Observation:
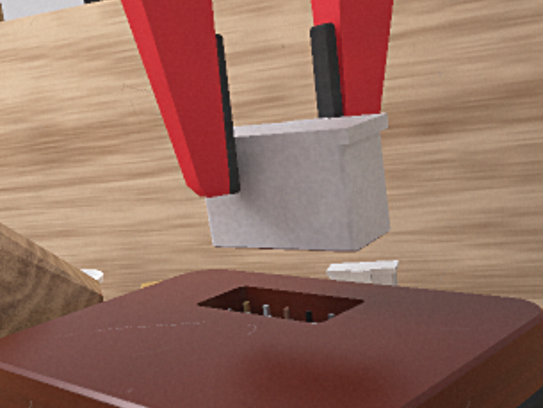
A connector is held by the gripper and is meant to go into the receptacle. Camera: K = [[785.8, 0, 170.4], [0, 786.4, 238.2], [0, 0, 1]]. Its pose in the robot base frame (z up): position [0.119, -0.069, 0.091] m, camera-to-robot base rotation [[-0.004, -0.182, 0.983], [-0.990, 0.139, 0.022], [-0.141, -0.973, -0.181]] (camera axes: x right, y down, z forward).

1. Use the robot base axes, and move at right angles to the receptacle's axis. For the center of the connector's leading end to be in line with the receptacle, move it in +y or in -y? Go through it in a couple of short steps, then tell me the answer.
Move right ≈ -4.3 mm, along [-0.12, -0.99, 0.00]
Move away from the camera ≈ 4.0 mm, along [0.99, -0.12, 0.00]
y: -4.3 × -0.99 + 4.0 × -0.12 = 3.8 mm
So: +y

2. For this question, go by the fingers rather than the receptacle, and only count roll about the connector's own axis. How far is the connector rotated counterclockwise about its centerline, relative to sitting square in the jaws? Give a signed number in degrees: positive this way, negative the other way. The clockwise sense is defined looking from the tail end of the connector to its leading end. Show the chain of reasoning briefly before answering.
Across its leading end, its midline runs from (231, 237) to (376, 241)
Square in the fingers, that would run from (259, 227) to (345, 253)
So it's rolled about 28° counterclockwise
So: +28

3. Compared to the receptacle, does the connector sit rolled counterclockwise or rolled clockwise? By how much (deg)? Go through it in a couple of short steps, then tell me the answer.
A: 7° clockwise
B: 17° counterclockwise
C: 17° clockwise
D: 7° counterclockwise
Across its leading end, its midline runs from (231, 237) to (376, 241)
Matched to the receptacle, that would run from (237, 235) to (370, 244)
So it's rolled about 7° counterclockwise
So: D

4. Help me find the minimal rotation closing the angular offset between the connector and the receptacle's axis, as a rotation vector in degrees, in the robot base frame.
[2, 2, 0]

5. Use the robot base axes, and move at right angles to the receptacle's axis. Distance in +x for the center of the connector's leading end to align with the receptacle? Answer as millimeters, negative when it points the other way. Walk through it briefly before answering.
Move right ≈ -4.3 mm, along [-0.12, -0.99, 0.00]
Move away from the camera ≈ 4.0 mm, along [0.99, -0.12, 0.00]
x: -4.3 × -0.12 + 4.0 × 0.99 = 4.5 mm
So: +4.5

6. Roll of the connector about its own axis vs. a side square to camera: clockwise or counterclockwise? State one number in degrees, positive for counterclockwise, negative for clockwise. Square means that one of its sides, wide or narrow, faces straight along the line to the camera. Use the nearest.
-33

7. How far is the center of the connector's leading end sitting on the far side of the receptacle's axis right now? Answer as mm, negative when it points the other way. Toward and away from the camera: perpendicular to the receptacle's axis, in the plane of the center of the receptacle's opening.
-4.0

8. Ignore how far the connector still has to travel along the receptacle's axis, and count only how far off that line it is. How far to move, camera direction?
4.0 mm away from the camera.

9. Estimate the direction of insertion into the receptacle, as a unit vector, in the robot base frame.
[0.00, 0.00, -1.00]

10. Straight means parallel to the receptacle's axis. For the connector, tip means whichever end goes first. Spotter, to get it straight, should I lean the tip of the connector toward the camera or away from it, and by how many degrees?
Toward the camera, 3°

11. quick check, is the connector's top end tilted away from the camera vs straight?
no

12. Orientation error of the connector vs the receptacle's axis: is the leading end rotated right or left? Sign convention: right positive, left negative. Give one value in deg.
+1

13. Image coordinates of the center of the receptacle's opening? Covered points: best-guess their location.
(276, 302)

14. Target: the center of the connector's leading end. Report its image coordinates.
(298, 239)

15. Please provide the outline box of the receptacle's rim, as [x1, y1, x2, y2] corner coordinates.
[192, 285, 368, 324]

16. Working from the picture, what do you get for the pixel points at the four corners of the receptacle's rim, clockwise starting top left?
(192, 305), (242, 285), (368, 300), (319, 324)

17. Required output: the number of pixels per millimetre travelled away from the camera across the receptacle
1.8

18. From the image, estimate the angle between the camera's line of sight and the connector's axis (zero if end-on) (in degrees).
76°

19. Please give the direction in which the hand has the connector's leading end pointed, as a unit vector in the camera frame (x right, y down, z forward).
[0.17, 0.96, 0.22]

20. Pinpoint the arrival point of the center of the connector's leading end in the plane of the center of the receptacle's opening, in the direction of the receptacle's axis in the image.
(306, 307)

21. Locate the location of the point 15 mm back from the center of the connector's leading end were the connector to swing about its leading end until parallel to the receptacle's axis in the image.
(286, 135)
